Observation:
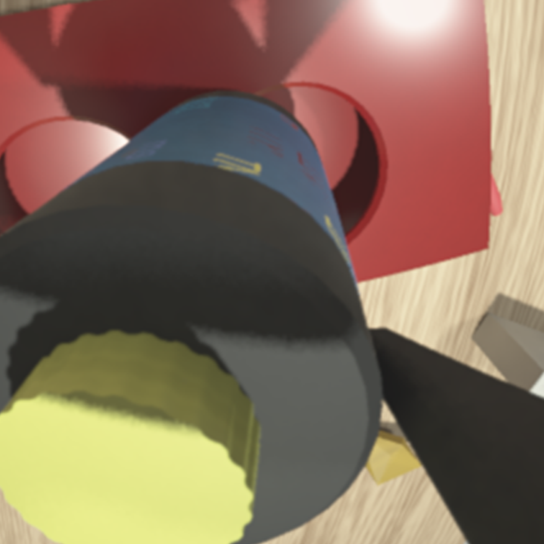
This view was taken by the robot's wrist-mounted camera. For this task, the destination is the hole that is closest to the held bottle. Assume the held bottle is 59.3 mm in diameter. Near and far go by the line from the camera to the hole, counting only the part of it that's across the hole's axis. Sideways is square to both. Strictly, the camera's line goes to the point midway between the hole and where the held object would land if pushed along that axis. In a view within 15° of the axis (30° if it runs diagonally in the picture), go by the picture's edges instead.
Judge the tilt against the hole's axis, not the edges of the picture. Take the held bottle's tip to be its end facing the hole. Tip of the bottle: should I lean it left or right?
Left.
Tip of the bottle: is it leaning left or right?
Right.
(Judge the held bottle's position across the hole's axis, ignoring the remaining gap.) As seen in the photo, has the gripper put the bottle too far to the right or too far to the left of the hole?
It has put it too far to the left.
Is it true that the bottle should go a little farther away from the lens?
Yes
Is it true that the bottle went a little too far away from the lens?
No
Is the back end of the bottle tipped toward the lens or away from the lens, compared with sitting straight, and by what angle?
Toward the lens, 8°
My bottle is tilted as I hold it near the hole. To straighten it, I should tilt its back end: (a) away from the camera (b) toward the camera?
a
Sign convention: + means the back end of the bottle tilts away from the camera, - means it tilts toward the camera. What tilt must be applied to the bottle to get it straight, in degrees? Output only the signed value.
+8
